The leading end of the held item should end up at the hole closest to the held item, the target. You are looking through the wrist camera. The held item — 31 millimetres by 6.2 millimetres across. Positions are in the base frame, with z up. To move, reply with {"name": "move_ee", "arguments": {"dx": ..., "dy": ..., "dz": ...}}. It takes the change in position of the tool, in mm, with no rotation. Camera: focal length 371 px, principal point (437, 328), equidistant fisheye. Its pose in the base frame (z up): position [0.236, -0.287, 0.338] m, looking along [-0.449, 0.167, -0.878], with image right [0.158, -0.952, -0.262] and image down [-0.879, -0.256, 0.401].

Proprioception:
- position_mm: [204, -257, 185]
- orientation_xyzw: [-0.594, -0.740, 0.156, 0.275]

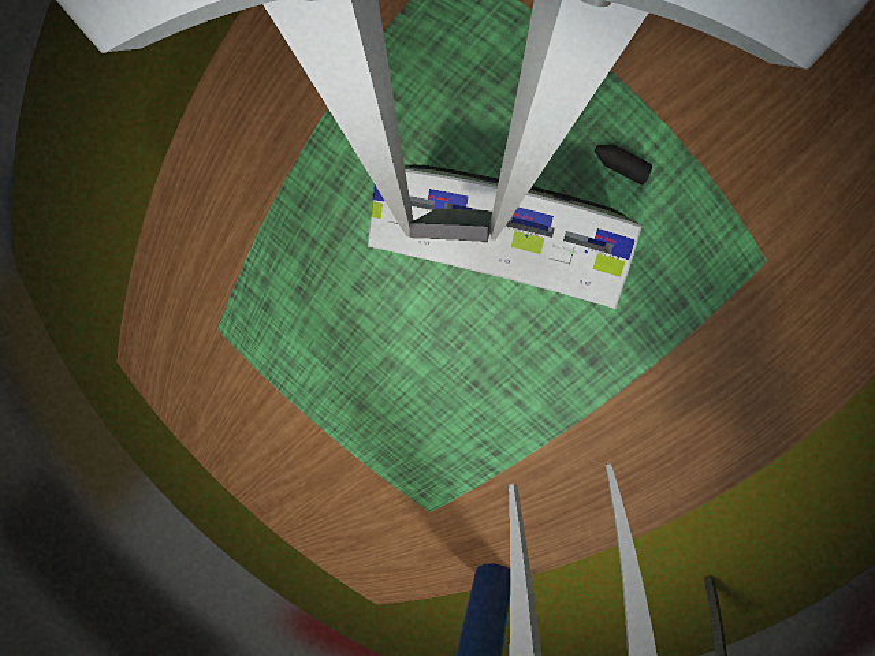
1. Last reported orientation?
[-0.594, -0.740, 0.156, 0.275]
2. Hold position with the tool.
{"name": "move_ee", "arguments": {"dx": 0, "dy": 0, "dz": 0}}
